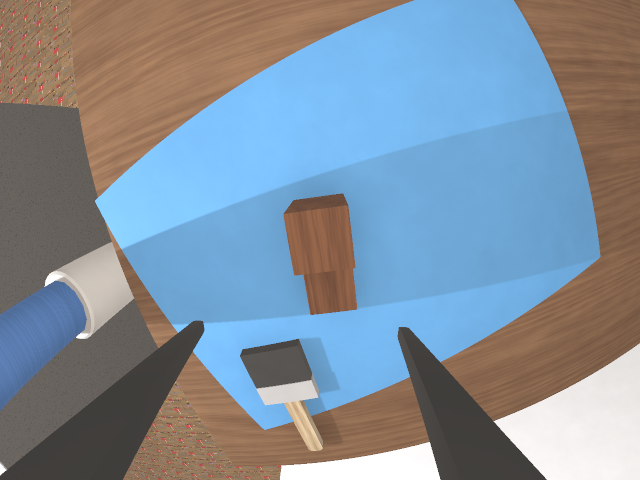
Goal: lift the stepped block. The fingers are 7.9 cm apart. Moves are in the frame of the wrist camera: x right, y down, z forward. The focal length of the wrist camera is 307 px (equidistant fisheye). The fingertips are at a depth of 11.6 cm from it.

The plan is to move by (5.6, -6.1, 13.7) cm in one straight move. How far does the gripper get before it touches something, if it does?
About 9.4 cm
